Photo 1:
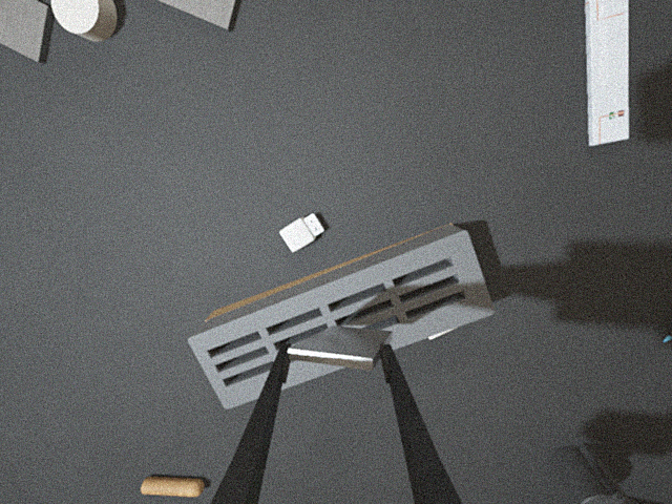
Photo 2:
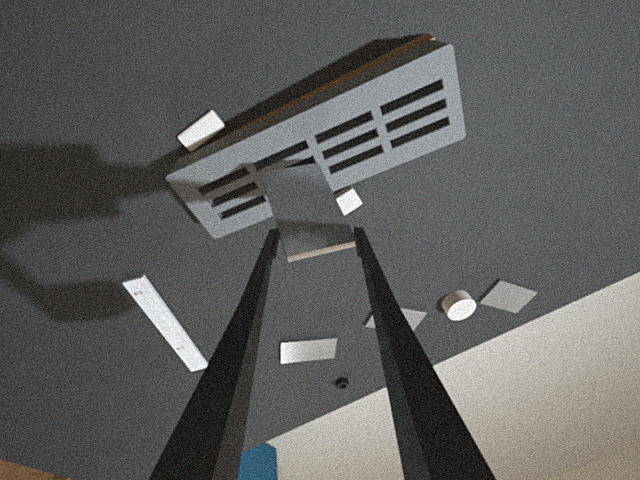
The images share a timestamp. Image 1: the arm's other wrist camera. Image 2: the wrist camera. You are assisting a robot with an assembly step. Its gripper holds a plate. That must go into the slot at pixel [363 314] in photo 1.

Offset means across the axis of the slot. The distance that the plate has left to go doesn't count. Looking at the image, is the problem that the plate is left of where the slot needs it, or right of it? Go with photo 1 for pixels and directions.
It's left of it.
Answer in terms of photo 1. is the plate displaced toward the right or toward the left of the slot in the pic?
toward the left
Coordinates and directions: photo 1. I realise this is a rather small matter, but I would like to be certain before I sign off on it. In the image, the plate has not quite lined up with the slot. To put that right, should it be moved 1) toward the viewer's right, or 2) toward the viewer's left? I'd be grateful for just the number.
1
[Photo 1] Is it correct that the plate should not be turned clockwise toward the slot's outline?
Yes
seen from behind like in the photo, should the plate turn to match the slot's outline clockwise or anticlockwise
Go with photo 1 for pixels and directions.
anticlockwise
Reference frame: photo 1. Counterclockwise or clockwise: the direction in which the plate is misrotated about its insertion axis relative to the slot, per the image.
clockwise
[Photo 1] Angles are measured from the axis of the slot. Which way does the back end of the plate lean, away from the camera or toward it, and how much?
Toward the camera, 17 degrees.
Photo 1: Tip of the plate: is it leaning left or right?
Right.
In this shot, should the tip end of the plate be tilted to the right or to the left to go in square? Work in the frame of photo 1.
It should be tilted to the left.
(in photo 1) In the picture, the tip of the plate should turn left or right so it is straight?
left
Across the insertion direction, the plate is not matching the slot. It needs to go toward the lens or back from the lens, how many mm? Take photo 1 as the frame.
Toward the lens, 6.1 mm.
